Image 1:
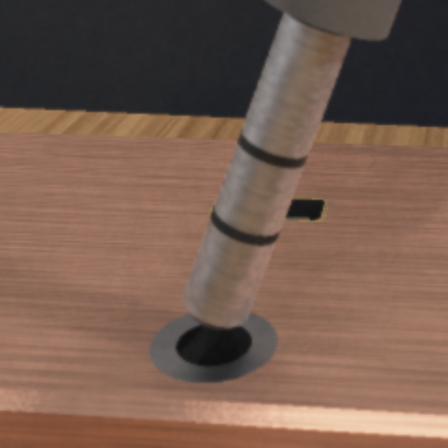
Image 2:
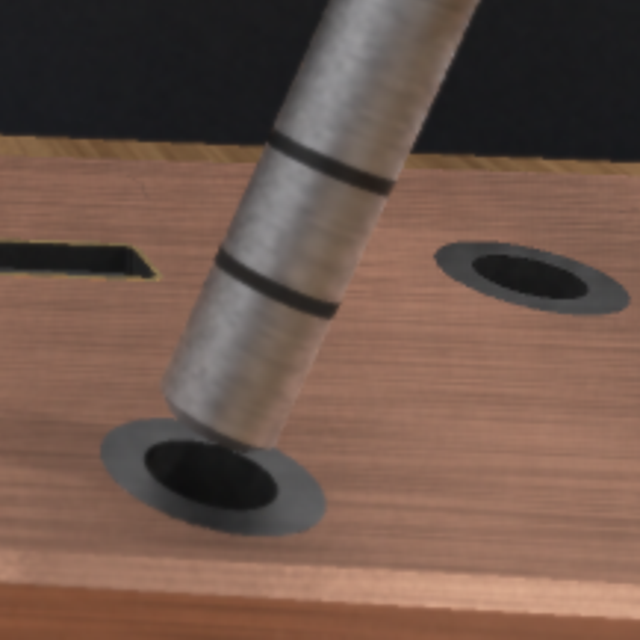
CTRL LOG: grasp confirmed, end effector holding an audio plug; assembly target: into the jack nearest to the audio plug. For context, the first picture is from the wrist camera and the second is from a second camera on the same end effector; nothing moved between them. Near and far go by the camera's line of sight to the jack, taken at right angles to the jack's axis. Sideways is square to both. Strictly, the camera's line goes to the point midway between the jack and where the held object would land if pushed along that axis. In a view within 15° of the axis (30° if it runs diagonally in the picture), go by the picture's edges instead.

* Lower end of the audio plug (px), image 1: (211, 314)
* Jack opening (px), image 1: (214, 343)
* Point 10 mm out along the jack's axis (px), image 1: (211, 241)
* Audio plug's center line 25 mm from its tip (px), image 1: (303, 63)
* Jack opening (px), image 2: (209, 474)
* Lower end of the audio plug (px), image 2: (209, 428)
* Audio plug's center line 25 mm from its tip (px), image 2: (389, 29)
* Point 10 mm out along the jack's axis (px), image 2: (223, 312)
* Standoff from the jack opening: 2.8 mm
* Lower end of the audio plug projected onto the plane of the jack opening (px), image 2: (205, 472)
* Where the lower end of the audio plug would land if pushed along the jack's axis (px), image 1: (212, 342)
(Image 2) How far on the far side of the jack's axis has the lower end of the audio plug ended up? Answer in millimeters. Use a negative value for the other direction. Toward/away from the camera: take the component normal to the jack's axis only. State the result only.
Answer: 0.1
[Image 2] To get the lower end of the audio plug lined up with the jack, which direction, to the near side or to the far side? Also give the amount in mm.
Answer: Near side, 0.1 mm
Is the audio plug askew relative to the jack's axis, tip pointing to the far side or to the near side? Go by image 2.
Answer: Near side
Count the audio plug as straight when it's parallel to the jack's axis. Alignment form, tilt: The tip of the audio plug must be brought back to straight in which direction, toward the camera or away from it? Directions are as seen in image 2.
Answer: The tip must be brought back 12° away from the camera.
